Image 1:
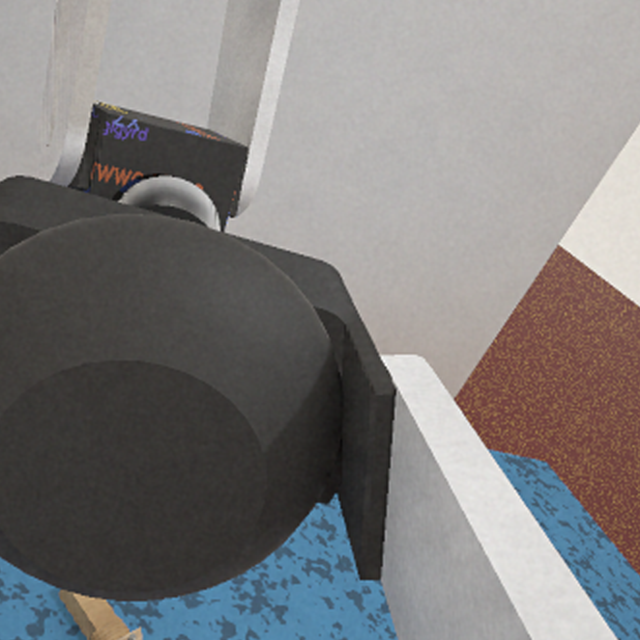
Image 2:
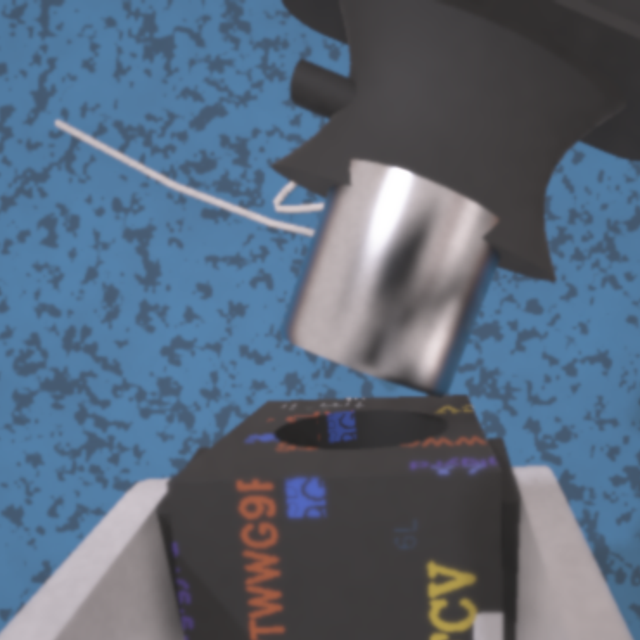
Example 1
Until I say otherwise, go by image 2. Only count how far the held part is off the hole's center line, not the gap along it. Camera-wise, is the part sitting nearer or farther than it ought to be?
nearer

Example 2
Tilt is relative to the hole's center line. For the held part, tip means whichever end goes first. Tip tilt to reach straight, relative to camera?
4° away from the camera.

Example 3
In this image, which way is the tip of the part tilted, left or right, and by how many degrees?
Left, 23 degrees

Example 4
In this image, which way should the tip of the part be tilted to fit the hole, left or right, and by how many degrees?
Right, 23 degrees

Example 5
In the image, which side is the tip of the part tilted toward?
Left
